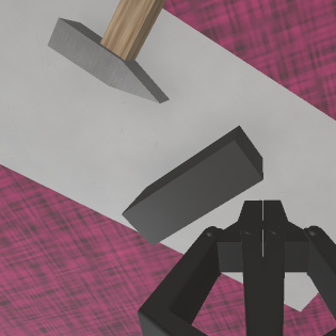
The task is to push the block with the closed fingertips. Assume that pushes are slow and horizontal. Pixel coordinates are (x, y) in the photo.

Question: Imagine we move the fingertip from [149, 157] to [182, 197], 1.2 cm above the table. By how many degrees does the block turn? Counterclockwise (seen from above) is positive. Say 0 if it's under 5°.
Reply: 38
